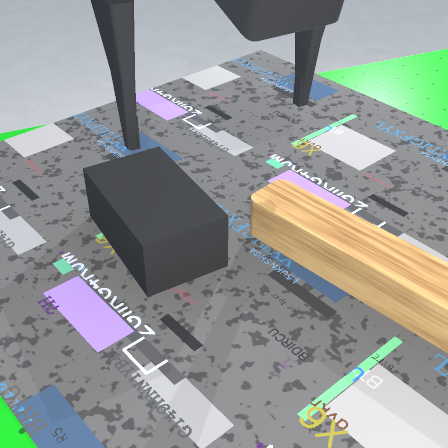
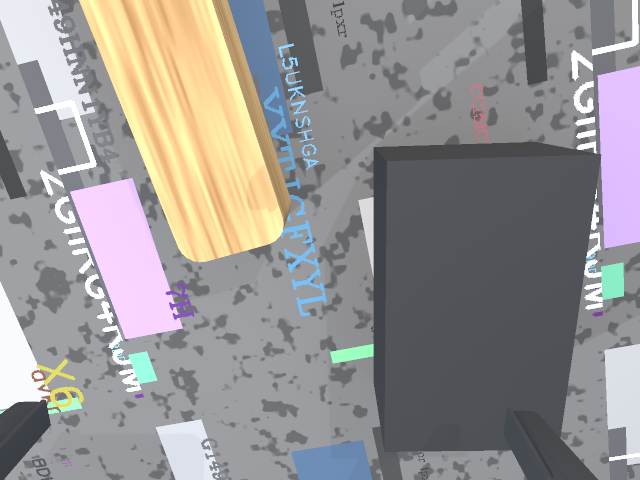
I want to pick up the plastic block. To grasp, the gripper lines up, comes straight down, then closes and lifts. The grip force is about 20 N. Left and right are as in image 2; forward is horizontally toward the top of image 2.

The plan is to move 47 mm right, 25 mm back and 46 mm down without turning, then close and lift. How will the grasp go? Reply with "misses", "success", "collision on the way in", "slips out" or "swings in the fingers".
success

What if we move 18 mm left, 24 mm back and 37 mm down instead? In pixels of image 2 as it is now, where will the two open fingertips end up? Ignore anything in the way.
(76, 397) and (393, 403)

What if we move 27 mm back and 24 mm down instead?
(114, 436) and (462, 443)

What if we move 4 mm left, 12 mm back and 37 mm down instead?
(115, 364) and (439, 369)

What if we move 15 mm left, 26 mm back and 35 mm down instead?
(84, 409) and (404, 415)
